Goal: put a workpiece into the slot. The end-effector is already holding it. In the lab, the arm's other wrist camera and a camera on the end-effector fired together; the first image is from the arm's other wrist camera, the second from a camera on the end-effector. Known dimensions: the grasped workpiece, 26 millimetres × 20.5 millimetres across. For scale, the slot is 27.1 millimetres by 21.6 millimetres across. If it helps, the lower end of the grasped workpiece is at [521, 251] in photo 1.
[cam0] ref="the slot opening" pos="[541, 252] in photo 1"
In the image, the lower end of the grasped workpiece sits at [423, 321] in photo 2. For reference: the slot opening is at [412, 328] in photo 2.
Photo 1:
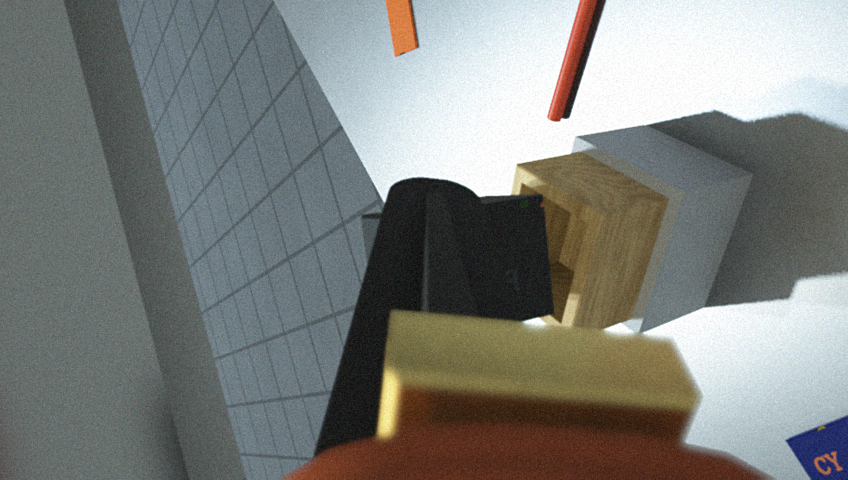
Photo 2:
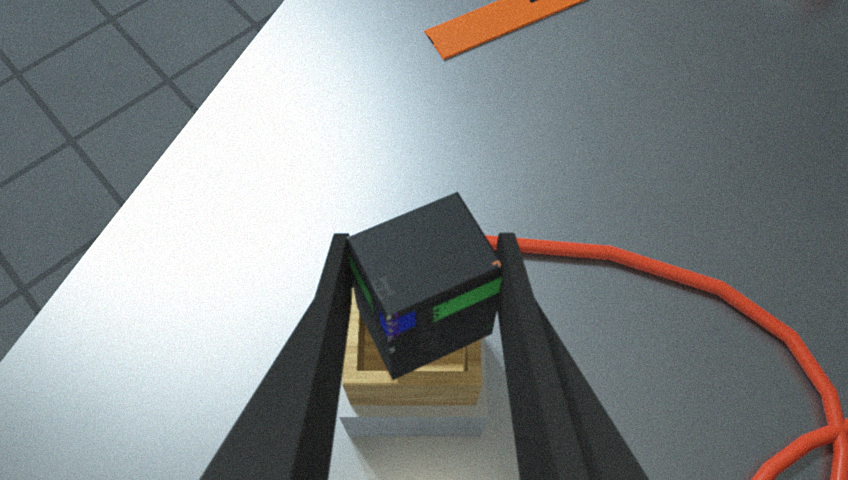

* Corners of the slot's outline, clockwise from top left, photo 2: [360, 288], [465, 288], [467, 370], [356, 370]
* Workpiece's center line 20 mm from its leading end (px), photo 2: [423, 283]
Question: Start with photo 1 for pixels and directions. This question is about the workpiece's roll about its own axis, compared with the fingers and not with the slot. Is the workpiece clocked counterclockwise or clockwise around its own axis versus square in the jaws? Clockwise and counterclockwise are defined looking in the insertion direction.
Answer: Counterclockwise
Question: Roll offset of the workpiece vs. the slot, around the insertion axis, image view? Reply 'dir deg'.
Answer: ccw 26
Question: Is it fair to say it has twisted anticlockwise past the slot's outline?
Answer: Yes
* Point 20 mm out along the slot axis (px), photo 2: [411, 299]
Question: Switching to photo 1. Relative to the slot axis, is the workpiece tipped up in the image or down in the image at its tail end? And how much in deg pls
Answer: 3° up
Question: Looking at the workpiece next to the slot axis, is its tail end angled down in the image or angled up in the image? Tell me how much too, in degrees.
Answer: 3° up
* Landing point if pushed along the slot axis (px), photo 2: [423, 332]
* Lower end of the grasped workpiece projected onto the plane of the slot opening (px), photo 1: [546, 244]
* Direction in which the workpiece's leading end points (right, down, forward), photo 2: [0.00, 0.51, 0.86]
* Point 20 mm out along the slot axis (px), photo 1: [474, 271]
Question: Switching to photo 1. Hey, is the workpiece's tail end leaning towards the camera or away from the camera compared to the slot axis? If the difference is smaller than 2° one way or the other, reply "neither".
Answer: Away
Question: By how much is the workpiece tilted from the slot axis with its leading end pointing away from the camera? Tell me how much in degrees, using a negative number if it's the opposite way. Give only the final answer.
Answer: -4
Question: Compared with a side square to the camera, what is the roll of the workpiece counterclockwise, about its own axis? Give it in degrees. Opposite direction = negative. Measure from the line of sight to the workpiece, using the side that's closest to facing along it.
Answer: -11
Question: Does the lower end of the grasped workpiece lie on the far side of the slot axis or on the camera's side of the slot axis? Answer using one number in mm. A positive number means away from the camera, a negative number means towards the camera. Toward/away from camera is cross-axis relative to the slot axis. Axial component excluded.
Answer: -2.5
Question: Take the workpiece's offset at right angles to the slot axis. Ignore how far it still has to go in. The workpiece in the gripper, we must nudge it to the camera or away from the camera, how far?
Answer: Away from the camera, 2.5 mm.
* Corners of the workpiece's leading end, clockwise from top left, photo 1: [491, 197], [543, 196], [554, 309], [502, 299]
